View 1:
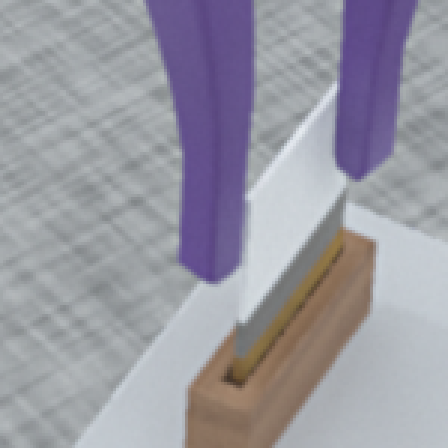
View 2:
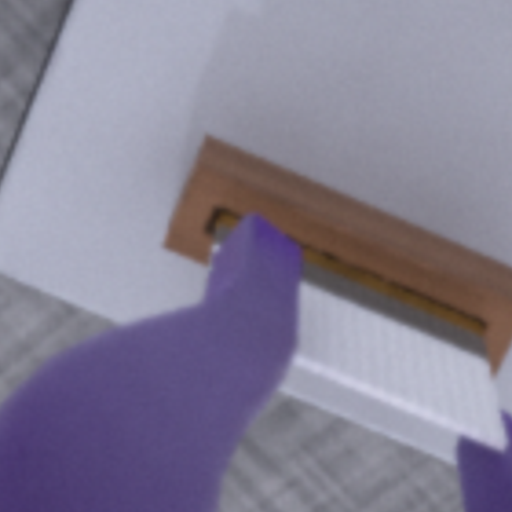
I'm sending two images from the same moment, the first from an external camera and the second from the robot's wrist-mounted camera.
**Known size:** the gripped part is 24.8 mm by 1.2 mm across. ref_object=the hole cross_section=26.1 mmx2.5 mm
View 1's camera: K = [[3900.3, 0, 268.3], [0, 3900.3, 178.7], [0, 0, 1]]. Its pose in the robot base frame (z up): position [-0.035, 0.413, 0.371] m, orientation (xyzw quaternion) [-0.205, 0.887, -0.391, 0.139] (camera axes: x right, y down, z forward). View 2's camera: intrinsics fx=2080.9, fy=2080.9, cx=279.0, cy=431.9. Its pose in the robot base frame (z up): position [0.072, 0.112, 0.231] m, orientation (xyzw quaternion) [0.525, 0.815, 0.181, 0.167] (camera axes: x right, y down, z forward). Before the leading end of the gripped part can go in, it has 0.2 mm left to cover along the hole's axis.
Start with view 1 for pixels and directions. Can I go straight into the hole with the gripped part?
Yes. It's lined up and straight, so slide it straight in.

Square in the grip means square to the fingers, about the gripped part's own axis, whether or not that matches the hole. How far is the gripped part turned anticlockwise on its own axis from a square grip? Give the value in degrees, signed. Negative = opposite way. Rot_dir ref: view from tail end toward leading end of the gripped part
15
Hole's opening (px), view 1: [284, 310]
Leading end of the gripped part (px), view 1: [288, 311]
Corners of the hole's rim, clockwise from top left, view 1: [327, 236], [346, 244], [240, 387], [221, 379]
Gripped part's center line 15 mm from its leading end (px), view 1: [295, 221]
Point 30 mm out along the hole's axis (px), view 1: [298, 126]
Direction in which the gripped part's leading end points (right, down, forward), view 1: [-0.05, 0.70, 0.71]
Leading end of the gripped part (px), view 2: [349, 274]
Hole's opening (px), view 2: [346, 278]
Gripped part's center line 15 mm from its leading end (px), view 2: [351, 325]
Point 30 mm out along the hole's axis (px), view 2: [350, 390]
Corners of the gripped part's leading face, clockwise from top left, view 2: [221, 212], [480, 323], [474, 335], [216, 224]
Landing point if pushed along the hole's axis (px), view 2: [349, 273]
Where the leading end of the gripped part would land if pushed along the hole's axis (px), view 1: [288, 312]
